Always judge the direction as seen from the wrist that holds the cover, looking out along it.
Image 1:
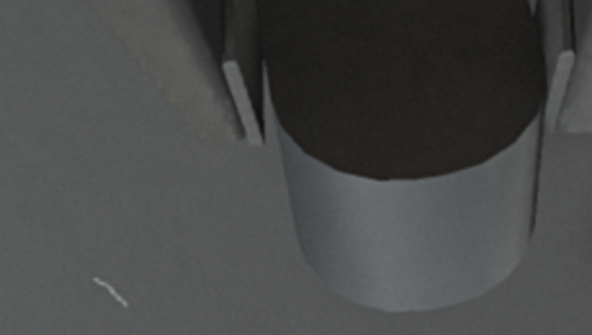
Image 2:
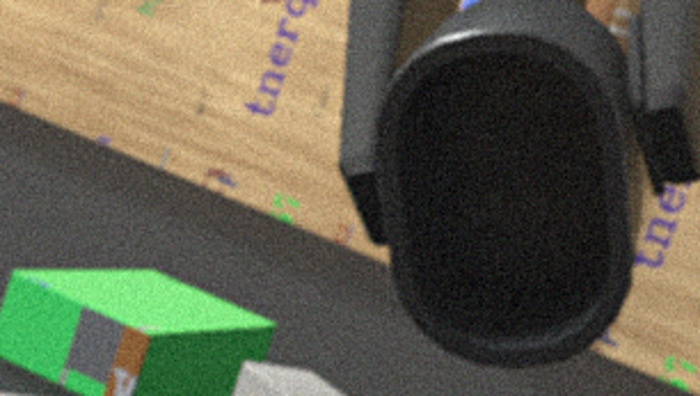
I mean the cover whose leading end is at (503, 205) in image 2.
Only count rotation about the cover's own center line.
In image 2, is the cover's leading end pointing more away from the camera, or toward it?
Toward
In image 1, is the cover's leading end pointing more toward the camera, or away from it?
Away
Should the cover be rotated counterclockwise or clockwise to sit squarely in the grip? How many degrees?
Clockwise, 8°
